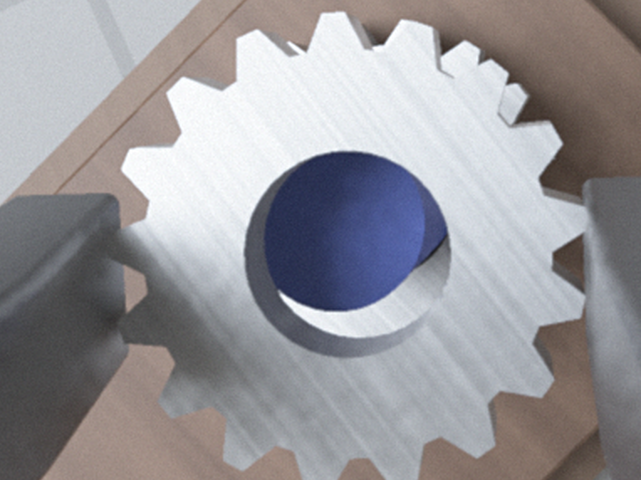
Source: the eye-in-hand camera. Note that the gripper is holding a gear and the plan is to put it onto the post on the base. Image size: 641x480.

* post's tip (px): (335, 223)
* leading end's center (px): (360, 240)
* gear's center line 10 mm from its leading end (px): (347, 253)
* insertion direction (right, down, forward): [0.05, 0.01, 1.00]
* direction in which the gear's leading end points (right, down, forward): [0.02, 0.00, 1.00]
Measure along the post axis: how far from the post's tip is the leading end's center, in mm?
Unclear when looking along the axis: probably 1 to 16 mm. A side view would help.
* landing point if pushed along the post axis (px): (364, 237)
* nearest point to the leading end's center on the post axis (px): (330, 226)
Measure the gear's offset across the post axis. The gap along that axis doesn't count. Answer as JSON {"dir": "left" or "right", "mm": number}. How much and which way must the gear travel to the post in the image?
{"dir": "left", "mm": 2.2}
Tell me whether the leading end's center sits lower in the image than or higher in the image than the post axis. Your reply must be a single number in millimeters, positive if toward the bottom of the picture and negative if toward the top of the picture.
1.1
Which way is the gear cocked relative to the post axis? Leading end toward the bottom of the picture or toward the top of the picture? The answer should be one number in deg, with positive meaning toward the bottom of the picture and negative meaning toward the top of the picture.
-0.5
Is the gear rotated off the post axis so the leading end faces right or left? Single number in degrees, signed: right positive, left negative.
-1.9
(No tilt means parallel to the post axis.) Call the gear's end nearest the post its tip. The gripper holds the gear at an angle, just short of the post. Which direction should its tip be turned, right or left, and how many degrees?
Right, 1.9 degrees
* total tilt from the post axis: 2.0°
